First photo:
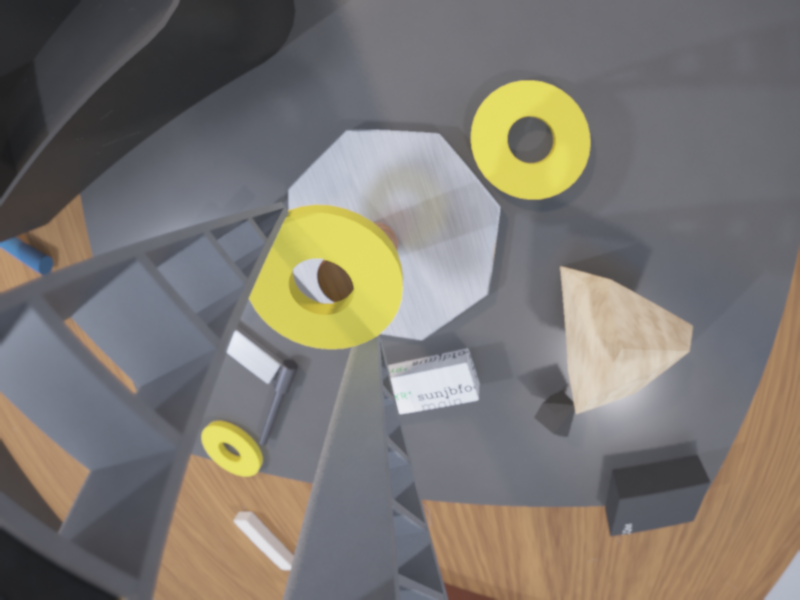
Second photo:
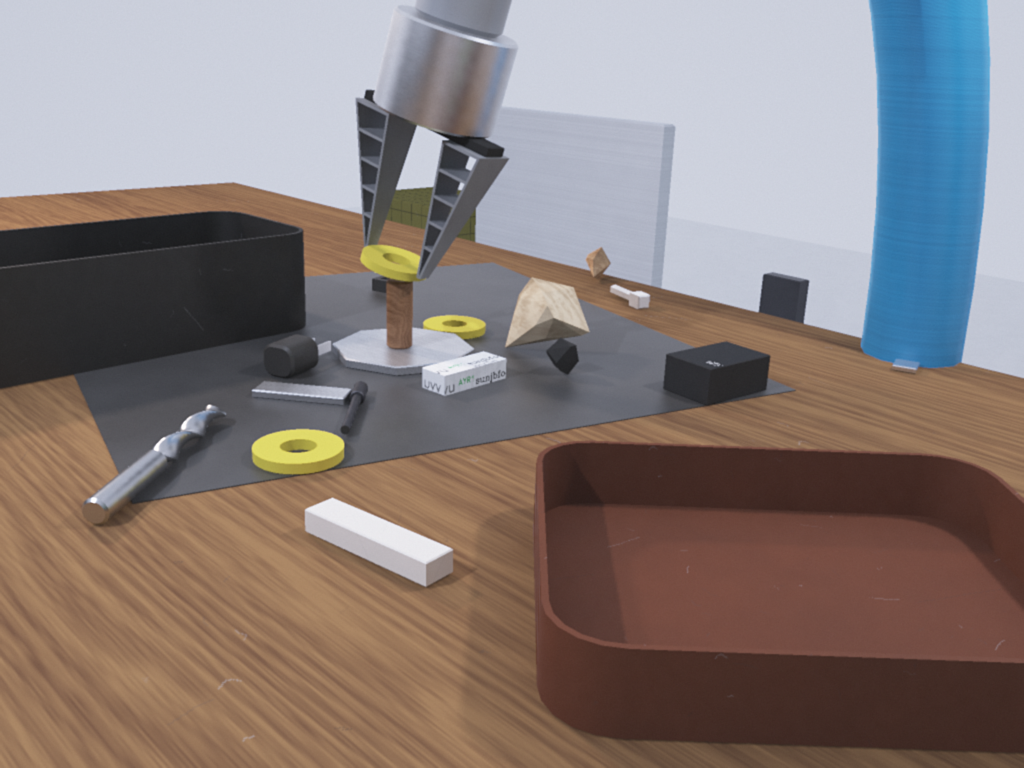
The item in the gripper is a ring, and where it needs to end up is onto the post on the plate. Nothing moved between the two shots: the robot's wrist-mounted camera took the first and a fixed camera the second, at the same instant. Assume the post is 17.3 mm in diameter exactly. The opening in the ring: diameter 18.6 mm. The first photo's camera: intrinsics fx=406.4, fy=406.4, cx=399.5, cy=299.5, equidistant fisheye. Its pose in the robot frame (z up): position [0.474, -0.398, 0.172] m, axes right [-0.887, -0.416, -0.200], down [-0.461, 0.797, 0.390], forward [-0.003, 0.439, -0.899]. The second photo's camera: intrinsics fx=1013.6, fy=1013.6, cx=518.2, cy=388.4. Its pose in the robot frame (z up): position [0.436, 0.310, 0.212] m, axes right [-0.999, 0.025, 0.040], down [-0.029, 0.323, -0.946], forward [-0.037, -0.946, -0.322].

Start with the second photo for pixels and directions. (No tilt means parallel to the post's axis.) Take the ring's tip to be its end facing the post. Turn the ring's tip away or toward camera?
toward
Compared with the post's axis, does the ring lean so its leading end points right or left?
Left
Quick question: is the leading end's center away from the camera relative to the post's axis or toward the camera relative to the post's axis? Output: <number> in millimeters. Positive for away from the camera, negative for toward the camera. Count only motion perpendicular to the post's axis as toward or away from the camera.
3.1
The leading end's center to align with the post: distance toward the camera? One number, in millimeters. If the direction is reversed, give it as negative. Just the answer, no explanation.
3.1
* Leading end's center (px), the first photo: (324, 276)
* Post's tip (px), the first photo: (340, 281)
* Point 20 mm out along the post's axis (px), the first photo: (315, 308)
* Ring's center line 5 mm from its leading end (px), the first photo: (321, 286)
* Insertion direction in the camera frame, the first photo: [0.20, -0.39, 0.90]
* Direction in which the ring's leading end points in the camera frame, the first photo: [0.02, -0.58, 0.81]
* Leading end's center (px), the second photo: (394, 267)
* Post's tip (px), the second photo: (399, 279)
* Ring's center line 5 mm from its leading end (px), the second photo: (396, 260)
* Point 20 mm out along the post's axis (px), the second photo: (399, 249)
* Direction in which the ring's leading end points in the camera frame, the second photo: [-0.29, 0.87, 0.41]
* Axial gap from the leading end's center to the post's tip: 7.4 mm
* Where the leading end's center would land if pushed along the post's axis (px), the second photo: (394, 278)
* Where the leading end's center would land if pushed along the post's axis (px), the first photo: (333, 268)
